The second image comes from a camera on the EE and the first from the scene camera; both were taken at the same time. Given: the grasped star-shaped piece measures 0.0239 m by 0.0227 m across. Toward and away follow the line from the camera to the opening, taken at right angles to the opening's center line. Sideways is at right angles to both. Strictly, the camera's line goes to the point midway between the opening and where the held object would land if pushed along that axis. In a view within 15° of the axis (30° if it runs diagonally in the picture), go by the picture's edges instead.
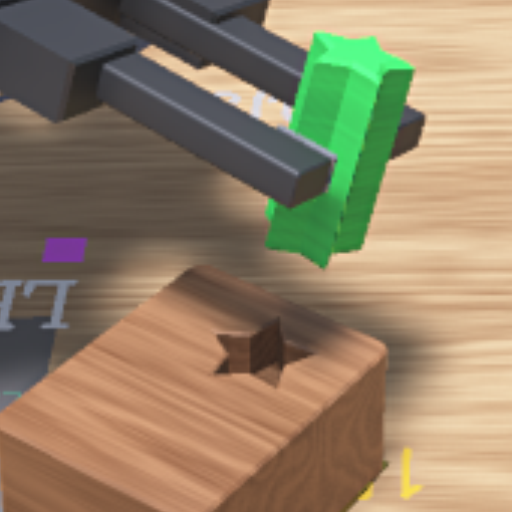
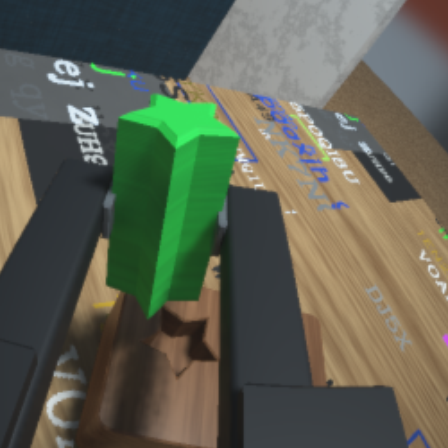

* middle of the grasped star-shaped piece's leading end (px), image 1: (306, 243)
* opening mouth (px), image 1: (259, 352)
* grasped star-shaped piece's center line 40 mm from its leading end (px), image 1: (350, 90)
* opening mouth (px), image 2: (182, 340)
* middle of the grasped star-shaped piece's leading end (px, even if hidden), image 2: (153, 286)
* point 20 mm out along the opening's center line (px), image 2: (208, 309)
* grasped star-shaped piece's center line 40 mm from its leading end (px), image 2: (174, 155)
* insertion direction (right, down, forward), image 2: [-0.33, 0.77, 0.55]
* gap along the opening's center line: 21.5 mm
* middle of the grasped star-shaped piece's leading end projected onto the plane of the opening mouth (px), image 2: (131, 322)
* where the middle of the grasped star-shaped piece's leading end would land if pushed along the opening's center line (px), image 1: (306, 318)
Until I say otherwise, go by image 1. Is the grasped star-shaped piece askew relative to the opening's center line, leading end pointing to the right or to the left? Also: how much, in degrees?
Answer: left, 13 degrees
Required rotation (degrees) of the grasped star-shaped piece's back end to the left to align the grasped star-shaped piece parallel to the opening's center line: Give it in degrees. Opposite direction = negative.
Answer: 13
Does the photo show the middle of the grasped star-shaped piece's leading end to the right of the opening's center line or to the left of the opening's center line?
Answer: right
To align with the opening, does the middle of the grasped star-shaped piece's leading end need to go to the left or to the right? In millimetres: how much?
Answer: left, 10.7 mm
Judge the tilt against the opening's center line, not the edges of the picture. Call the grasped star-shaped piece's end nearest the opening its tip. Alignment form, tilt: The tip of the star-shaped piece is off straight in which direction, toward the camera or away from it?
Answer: The tip is off straight by 6° toward the camera.
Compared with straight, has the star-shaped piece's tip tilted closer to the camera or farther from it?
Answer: Closer to the camera.
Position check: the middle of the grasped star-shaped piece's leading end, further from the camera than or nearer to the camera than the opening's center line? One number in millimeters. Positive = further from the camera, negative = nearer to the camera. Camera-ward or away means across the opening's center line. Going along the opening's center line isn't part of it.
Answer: 12.4
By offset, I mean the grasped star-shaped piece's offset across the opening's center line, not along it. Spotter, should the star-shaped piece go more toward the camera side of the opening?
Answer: Yes
